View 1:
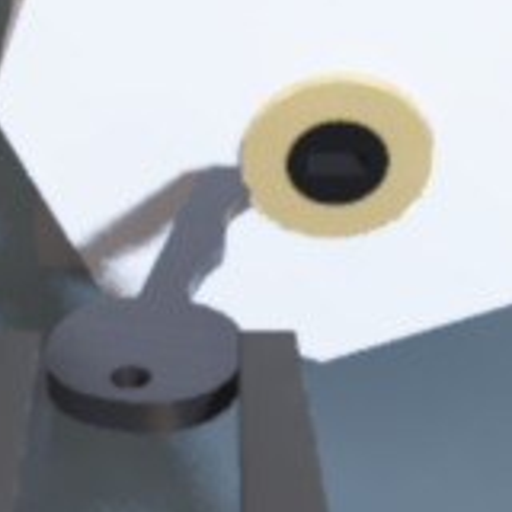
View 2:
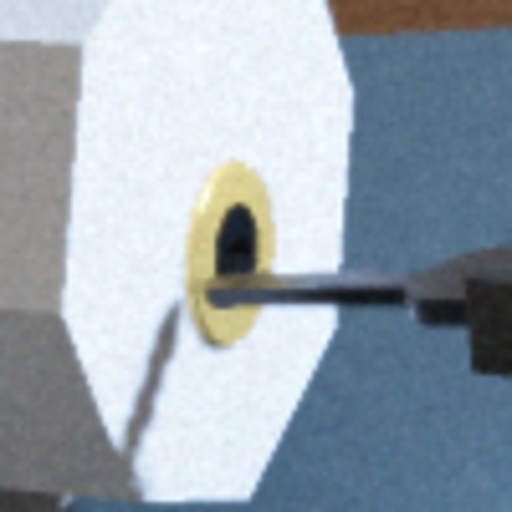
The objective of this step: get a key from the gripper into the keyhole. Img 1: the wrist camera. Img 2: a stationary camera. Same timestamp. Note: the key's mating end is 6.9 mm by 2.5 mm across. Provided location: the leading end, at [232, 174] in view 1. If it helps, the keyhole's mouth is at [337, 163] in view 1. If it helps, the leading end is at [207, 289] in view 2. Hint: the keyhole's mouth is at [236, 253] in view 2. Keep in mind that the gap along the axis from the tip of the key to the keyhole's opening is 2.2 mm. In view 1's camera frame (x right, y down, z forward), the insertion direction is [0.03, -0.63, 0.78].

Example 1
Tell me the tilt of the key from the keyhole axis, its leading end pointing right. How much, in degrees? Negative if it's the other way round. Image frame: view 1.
+11

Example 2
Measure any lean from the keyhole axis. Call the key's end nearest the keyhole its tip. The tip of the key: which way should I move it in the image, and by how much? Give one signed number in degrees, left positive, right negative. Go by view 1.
11°

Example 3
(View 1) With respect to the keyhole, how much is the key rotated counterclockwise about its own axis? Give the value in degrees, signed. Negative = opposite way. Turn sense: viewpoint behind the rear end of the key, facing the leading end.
0

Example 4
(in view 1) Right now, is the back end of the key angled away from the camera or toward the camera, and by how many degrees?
Toward the camera, 10 degrees

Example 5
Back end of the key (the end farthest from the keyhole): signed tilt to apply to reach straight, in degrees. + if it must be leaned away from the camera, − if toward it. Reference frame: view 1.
10°

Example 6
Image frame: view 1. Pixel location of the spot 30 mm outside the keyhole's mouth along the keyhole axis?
[354, 322]

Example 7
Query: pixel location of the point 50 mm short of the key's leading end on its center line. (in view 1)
[127, 400]

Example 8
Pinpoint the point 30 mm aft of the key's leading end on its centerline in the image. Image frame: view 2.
[401, 286]

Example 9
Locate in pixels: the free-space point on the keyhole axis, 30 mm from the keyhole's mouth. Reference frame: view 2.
[455, 269]

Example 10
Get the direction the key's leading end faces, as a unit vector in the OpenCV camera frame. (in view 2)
[-0.77, 0.05, 0.63]

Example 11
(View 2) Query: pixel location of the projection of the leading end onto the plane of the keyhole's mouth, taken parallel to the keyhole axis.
[191, 288]

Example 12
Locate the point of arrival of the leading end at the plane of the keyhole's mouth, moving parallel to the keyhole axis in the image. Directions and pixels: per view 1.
[232, 164]

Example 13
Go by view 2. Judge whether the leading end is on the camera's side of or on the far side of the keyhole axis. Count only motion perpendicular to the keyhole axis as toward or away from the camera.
camera's side

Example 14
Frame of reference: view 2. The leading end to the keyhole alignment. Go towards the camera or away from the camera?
away
